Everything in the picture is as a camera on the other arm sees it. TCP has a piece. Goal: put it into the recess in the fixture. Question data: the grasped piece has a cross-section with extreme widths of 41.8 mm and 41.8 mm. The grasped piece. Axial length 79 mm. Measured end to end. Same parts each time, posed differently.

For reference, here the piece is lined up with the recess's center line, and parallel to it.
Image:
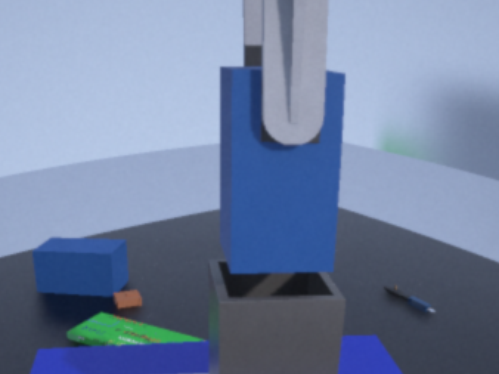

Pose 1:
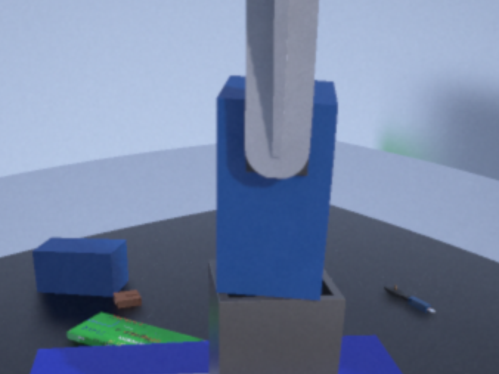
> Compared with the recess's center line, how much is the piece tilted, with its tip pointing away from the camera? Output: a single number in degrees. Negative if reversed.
9
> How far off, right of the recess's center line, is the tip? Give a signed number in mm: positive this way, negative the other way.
-0.7
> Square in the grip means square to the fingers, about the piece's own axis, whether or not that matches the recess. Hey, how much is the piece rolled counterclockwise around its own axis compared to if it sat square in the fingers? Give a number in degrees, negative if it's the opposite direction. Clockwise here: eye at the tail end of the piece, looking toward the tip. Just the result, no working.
0
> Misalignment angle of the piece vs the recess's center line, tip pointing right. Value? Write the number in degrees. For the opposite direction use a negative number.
-1
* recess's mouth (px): (272, 277)

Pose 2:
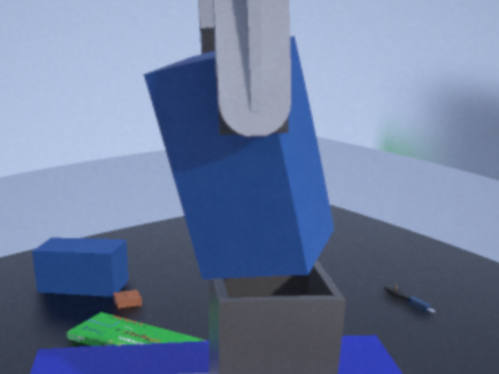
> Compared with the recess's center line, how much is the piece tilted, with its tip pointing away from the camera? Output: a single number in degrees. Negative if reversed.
4
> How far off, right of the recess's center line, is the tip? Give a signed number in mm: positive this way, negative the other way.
-1.1
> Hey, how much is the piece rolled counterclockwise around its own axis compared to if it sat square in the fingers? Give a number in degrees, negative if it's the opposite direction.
-29
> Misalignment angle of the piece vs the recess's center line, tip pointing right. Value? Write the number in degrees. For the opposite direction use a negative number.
14
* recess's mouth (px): (272, 277)

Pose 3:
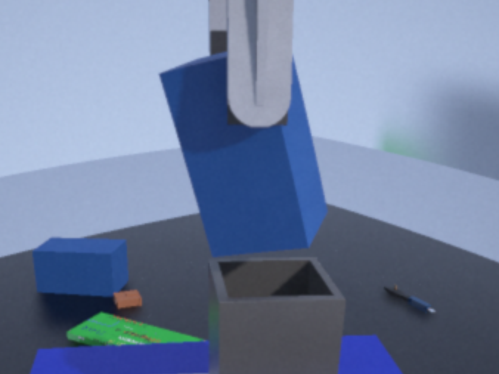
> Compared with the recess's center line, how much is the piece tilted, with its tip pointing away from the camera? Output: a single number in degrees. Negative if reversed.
3
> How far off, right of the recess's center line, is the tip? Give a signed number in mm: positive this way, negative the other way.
-0.8
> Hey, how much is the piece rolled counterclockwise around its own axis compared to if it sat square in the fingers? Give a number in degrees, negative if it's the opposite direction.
-27
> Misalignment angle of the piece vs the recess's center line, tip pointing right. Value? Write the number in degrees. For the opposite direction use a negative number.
14
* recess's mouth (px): (272, 277)

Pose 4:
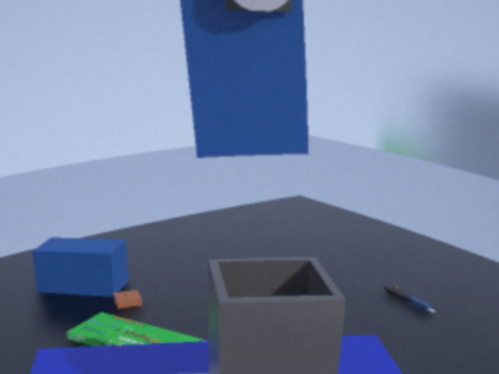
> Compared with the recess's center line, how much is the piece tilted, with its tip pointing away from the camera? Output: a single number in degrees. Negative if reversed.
9
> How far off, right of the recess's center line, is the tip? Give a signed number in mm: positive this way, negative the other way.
-9.1
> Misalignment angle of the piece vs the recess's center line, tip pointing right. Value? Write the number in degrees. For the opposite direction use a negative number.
4
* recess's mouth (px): (272, 277)

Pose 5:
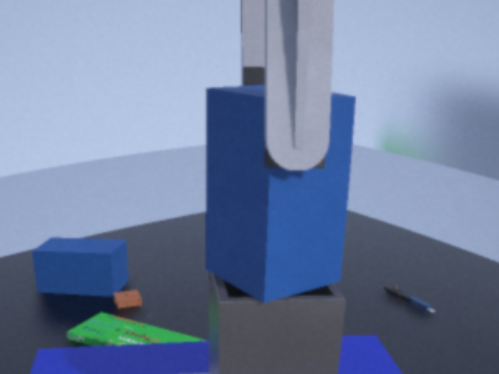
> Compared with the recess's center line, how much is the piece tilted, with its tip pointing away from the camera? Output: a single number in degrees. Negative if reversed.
2
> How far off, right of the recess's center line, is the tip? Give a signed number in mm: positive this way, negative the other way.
-0.2
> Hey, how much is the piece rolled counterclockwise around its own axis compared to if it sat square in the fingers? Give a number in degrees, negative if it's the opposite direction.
29
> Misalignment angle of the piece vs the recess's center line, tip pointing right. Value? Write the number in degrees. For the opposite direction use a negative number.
-1
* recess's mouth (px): (272, 277)

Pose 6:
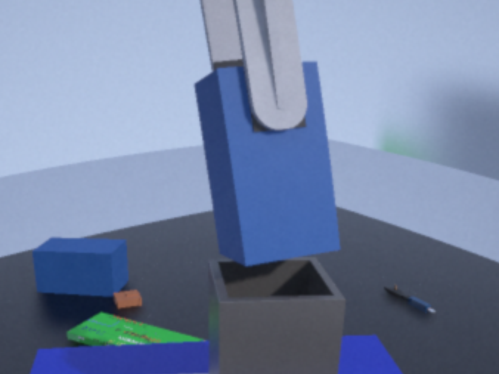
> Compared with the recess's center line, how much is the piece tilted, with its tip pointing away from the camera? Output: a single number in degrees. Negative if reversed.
-9
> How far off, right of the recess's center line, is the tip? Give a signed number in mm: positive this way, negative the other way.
1.5
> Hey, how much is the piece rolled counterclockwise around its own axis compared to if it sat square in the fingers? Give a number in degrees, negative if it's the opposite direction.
0
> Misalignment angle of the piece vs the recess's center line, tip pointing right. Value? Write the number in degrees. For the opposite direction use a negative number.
9
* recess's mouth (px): (272, 277)

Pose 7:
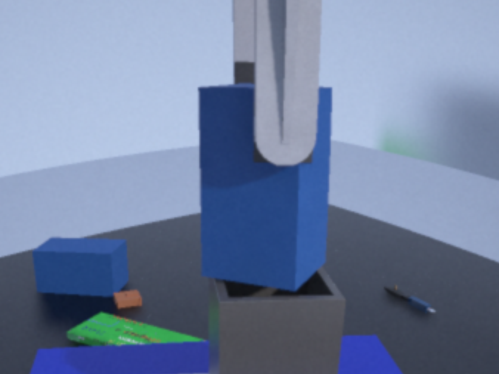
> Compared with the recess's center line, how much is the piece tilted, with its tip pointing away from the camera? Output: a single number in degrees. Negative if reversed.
-1
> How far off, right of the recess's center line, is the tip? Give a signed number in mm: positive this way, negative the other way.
-3.1
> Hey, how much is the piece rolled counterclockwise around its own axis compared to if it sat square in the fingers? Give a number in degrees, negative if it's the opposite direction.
-32
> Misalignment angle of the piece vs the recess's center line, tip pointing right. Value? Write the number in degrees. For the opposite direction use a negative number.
1
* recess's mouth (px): (272, 277)
